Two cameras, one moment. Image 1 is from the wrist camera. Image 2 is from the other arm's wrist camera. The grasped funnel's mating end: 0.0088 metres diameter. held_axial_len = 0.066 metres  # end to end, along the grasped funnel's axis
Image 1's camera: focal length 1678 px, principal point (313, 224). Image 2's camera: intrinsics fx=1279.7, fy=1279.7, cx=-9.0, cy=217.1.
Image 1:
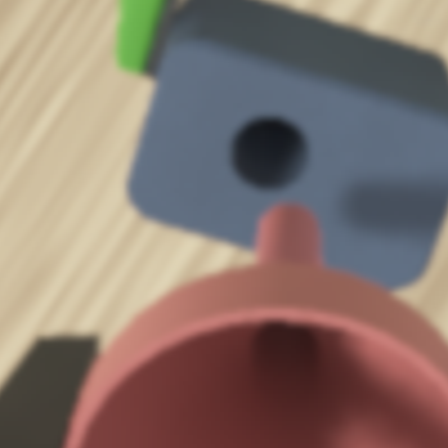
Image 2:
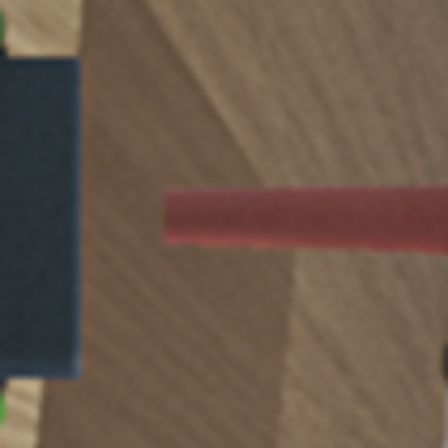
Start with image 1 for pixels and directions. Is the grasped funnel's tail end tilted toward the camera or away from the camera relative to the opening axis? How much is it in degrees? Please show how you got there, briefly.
If it were straight, the grasped funnel would be seen about 23° from end-on
It's seen about 20° from end-on
Its tail end leans 23 - 20 = 3° toward the camera, so its tip points away from the camera
Final answer: toward, 3°

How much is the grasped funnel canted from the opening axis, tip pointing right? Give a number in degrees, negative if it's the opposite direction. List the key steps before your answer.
Tip at (289, 231)
50 mm back along its center line: (281, 421)
If it were straight, that would be at (280, 443)
The difference has a component of 0.4 px left
At about 11.06 px/mm, that's 0.4 / 11.06 = 0.0 mm
Its tail end leans asin(0.0 / 50) = 0° that way
Final answer: 0

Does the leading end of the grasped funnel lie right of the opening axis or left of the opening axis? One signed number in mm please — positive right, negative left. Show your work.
Tip at (289, 231), opening at (269, 153)
Gap along the axis ≈ 10.8 mm
Pushed straight in, it lands at (290, 197)
Its miss has a component of 23.7 px right
Scale that way ≈ 8.1 px/mm
Offset = 23.7 / 8.1 = 2.9 mm
Final answer: 2.9

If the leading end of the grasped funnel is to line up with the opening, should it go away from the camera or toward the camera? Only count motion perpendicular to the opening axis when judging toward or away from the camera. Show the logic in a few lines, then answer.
Image 1: tip at (289, 231), opening at (269, 153)
Image 2: tip at (164, 215), opening at (81, 249)
Let g be the gap along the axis, d the offset away from image 1's camera, and s the offset to the right in image 1
s ≈ 2.9 mm
In image 1 it looks 8.9 mm out along the axis: 0.34 g + 0.94 d - 0.02 s = 8.9
In image 2 it looks 10.8 mm out along the axis: 1.0 g = 10.8
Solving: g = 10.8 mm, d = 5.6 mm
Final answer: toward

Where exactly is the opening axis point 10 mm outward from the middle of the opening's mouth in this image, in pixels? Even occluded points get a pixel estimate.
(267, 182)

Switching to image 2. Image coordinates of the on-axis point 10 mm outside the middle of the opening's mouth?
(160, 249)

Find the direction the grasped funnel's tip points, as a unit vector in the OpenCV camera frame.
[-0.99, -0.01, 0.11]

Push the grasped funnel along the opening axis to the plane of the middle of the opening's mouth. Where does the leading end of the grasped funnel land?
(81, 215)

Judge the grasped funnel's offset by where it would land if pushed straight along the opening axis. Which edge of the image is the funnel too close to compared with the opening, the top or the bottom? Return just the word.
top

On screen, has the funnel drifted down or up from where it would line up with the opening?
Up
